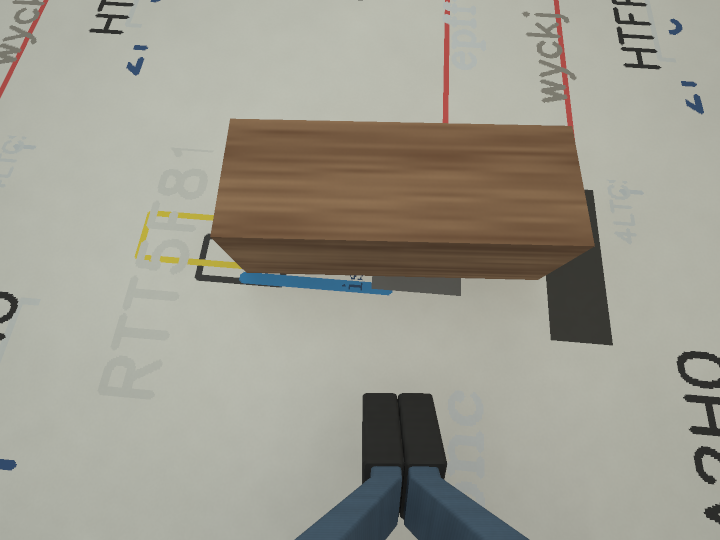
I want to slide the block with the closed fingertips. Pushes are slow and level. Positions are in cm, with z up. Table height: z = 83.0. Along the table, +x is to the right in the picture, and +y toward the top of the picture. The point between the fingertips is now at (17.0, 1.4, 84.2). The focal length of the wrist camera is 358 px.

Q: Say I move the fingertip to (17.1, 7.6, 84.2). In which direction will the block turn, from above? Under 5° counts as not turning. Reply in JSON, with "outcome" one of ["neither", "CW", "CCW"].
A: {"outcome": "neither"}
